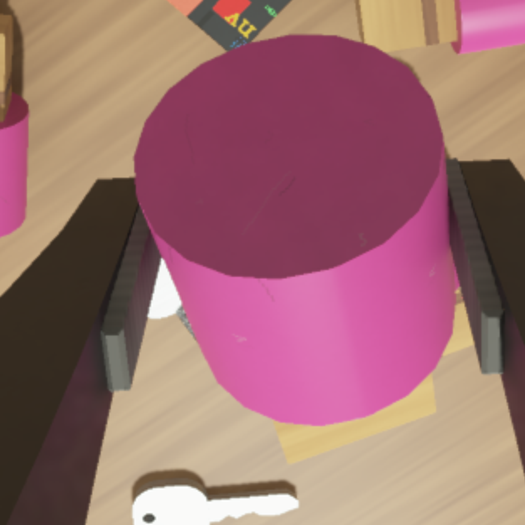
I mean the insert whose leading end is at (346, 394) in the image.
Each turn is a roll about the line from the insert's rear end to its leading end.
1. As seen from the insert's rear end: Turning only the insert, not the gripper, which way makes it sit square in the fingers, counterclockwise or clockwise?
Clockwise
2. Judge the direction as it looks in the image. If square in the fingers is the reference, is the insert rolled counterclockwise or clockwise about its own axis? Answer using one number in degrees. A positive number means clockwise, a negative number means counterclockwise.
-16
